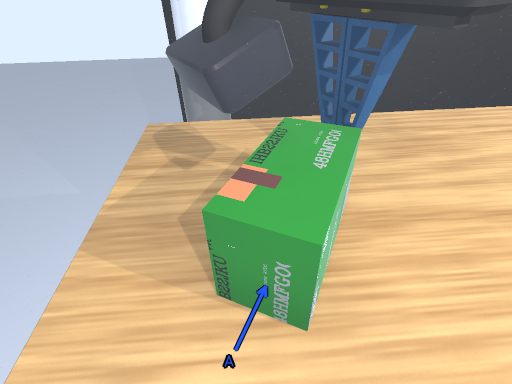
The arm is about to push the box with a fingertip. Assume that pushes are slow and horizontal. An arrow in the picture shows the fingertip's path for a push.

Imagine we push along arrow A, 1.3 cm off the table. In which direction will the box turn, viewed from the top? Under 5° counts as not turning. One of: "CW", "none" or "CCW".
none
